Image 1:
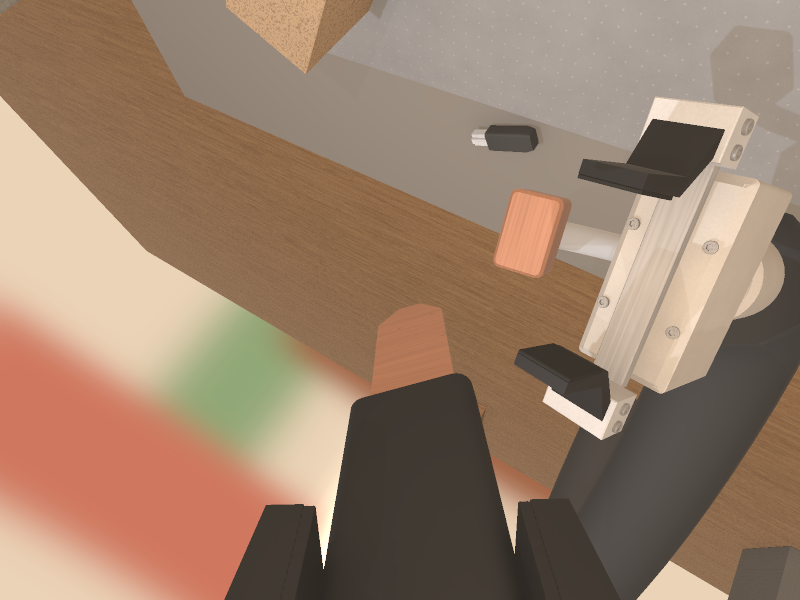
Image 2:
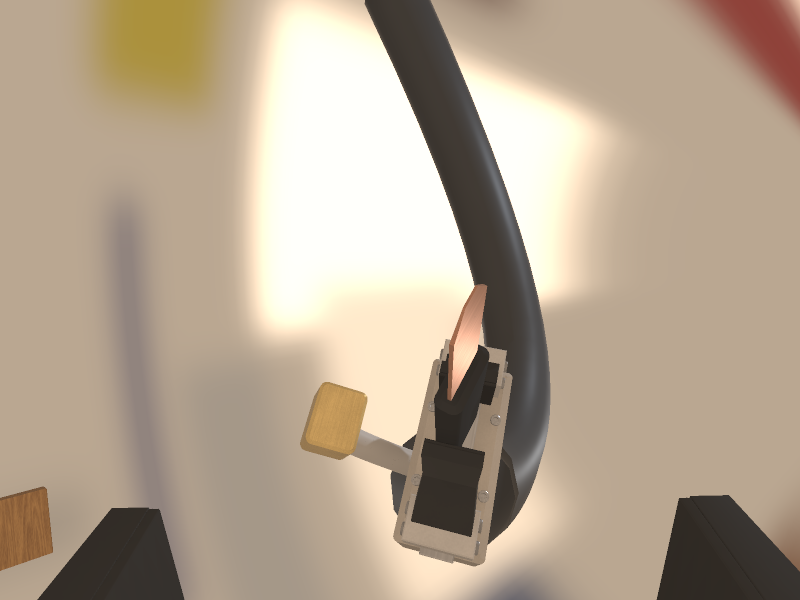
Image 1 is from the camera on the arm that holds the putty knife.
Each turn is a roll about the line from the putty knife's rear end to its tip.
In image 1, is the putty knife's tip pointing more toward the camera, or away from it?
Away

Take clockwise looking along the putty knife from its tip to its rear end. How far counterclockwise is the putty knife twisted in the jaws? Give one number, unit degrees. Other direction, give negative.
-15
